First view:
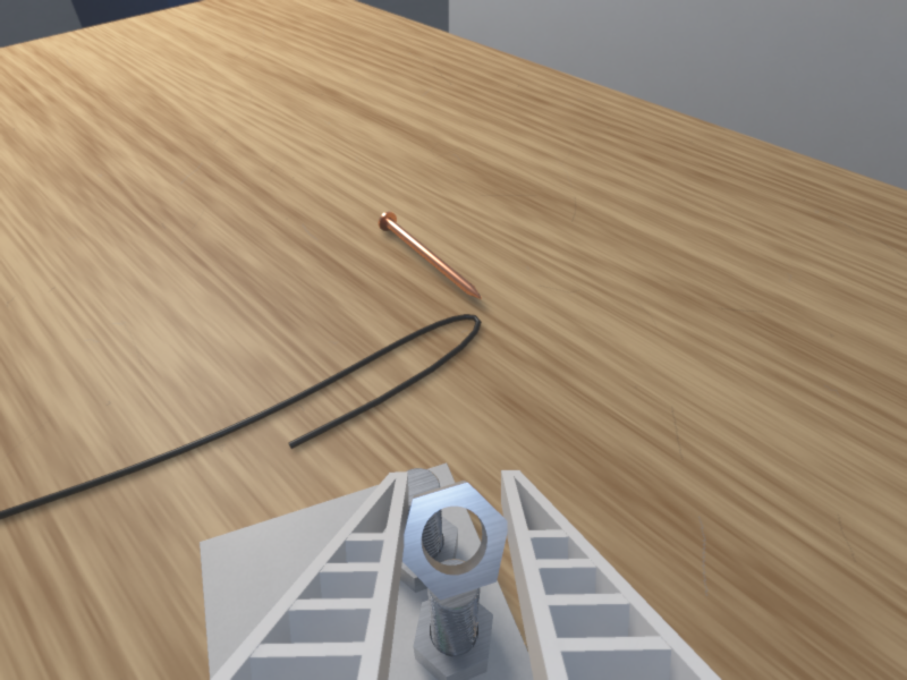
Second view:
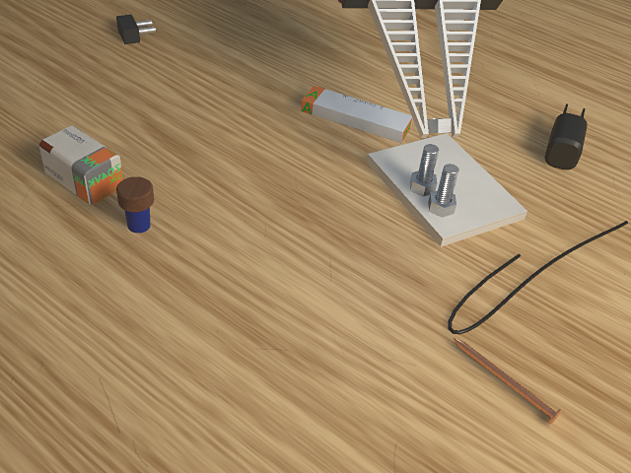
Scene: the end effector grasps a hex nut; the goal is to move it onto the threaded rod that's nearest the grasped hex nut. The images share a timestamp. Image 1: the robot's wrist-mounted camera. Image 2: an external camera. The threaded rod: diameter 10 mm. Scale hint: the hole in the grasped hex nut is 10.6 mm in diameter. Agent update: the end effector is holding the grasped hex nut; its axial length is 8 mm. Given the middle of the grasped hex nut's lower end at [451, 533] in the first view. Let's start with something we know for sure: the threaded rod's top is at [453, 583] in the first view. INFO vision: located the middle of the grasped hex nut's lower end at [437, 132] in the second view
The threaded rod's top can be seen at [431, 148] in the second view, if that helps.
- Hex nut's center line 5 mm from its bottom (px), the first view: [453, 537]
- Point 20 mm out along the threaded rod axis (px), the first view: [453, 531]
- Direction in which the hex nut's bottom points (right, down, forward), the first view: [-0.05, 0.19, 0.98]
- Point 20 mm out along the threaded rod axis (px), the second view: [437, 122]
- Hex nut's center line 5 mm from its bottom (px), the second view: [437, 124]
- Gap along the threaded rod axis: 13.9 mm
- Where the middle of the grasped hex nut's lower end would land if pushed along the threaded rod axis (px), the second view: [433, 151]
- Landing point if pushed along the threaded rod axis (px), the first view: [452, 568]
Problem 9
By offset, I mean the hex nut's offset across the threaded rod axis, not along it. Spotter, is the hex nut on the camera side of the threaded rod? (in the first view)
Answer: No
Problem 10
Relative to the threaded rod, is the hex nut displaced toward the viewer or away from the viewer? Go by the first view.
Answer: Away from the viewer
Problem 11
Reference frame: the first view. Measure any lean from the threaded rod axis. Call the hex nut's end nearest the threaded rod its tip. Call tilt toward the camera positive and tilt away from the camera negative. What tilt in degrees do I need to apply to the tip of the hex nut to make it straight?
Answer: +34°
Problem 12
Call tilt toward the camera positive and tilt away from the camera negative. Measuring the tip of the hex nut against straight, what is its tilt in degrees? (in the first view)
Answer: -34°
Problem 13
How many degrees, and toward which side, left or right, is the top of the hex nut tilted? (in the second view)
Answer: 15 degrees, left
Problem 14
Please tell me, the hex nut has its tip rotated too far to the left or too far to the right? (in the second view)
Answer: Too far to the right.
